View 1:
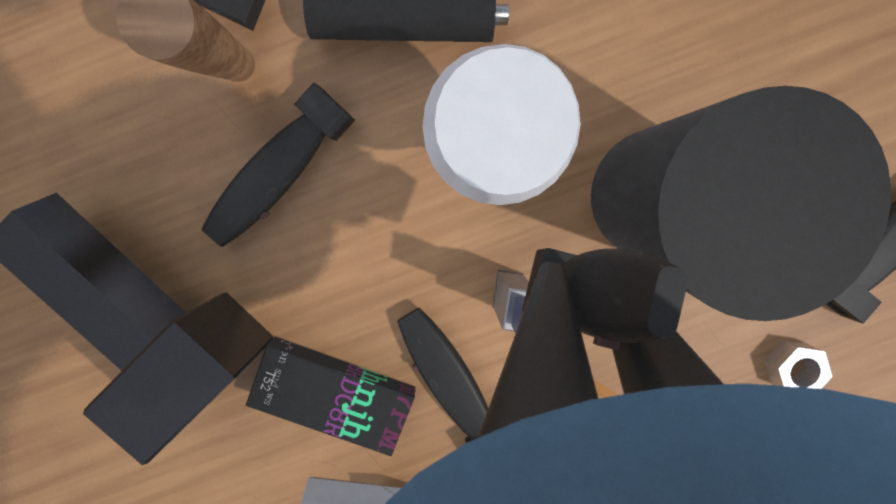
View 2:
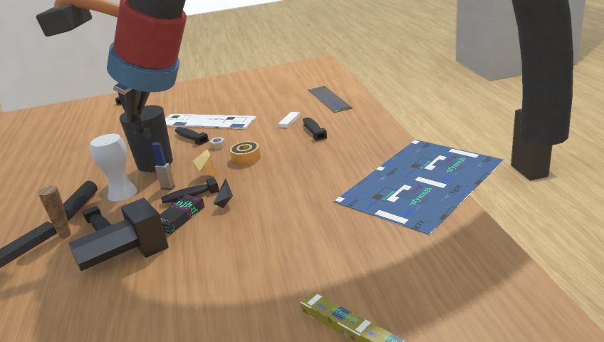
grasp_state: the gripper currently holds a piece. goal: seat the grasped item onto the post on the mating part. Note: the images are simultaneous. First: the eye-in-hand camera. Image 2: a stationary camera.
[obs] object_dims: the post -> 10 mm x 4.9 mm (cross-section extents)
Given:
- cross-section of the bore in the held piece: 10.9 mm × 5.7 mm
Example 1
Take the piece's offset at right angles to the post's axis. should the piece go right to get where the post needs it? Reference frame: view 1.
no
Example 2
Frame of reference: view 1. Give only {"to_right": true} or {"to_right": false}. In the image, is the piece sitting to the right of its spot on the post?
{"to_right": true}
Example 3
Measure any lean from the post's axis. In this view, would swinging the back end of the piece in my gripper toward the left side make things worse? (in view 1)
No
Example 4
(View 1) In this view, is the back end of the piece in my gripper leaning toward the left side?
No
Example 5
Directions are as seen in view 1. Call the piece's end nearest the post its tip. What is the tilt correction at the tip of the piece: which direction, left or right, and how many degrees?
Right, 2°
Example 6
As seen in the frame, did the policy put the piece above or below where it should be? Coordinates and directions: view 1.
Above
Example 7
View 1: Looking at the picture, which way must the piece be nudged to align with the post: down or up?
Down
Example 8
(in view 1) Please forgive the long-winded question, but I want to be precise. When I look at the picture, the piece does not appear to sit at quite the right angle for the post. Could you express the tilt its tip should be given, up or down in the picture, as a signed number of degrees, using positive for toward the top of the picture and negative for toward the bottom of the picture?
+10°
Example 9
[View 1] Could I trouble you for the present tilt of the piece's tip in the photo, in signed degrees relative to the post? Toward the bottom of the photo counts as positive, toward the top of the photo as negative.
+10°
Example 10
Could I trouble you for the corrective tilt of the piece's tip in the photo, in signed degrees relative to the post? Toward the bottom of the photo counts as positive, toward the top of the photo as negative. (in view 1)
-10°
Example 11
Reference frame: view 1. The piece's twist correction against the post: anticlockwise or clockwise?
The twist correction is anticlockwise.
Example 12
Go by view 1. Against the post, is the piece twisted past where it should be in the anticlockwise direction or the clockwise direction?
clockwise
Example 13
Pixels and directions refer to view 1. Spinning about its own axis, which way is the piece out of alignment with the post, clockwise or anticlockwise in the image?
It's out clockwise.
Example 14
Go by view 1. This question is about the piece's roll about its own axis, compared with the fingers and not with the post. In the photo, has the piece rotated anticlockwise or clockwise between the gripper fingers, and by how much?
It has rotated 6° clockwise between the fingers.
